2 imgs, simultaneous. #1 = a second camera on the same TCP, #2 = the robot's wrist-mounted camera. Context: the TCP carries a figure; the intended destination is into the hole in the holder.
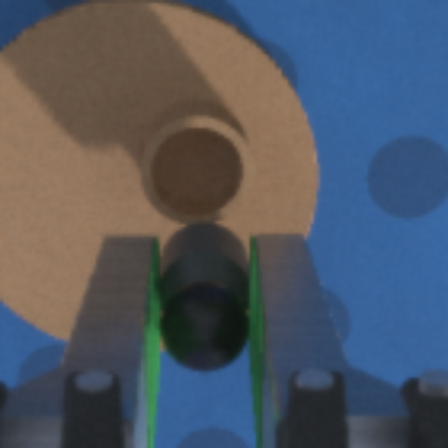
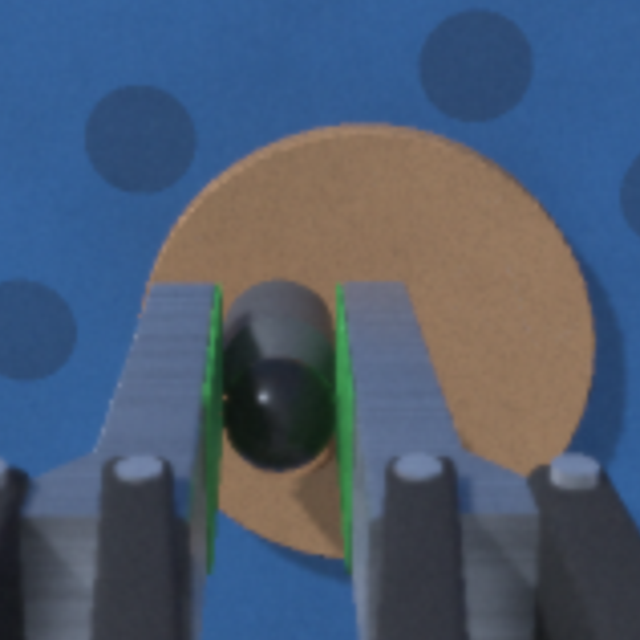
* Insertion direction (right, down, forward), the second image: [0.03, -0.27, 0.96]
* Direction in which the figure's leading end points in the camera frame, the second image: [-0.01, -0.27, 0.96]
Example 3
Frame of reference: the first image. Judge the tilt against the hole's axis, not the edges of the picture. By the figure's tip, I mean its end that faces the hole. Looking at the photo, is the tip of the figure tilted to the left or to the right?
To the right.
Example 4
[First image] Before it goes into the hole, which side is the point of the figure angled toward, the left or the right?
It's angled toward the right.
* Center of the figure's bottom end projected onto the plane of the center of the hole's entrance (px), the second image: x=279, y=323
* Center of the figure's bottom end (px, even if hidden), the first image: x=204, y=263
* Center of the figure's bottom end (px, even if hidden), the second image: x=278, y=331
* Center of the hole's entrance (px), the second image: x=287, y=427
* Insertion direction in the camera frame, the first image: [-0.05, -0.27, 0.96]
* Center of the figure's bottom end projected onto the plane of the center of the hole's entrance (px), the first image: x=203, y=256
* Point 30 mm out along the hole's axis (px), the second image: x=280, y=526
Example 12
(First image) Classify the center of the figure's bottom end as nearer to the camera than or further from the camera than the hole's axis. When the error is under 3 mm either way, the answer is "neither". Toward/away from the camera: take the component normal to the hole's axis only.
Further
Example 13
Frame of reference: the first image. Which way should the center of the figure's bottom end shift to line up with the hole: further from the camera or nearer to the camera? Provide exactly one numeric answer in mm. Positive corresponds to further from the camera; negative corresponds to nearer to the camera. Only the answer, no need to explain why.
-16.6
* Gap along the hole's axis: 3.2 mm
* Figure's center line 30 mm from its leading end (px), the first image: x=204, y=331
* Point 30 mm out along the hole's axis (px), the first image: x=203, y=227
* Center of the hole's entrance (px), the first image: x=197, y=171
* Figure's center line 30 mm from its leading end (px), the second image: x=279, y=420
